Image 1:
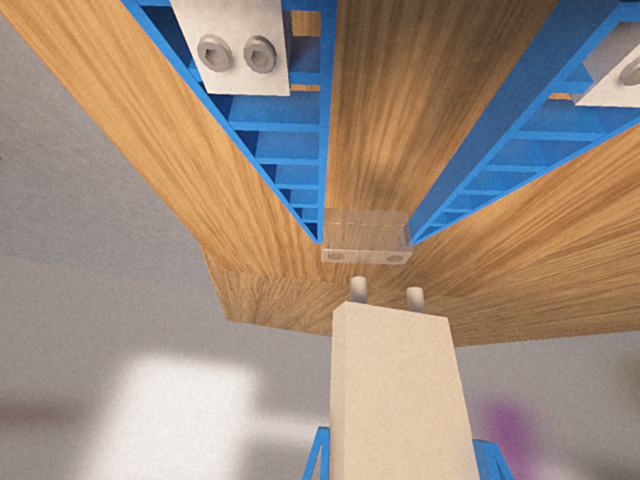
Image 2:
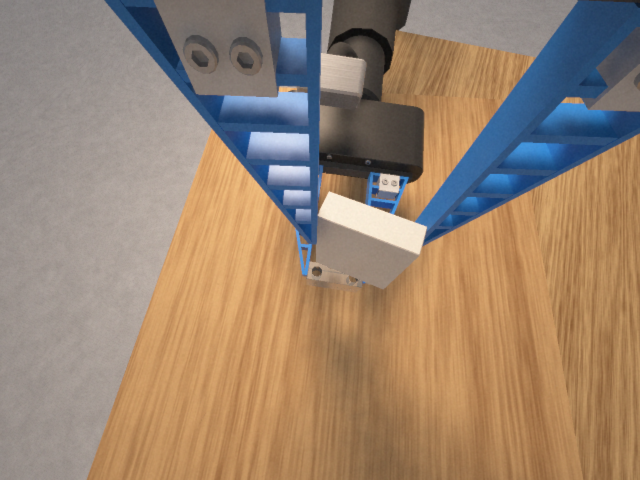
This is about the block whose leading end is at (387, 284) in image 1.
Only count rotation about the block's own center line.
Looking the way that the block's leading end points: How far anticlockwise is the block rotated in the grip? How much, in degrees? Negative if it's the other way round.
-21

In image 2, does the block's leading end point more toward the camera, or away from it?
Away

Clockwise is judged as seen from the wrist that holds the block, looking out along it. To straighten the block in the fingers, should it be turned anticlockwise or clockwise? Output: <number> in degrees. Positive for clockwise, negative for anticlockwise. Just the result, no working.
-21
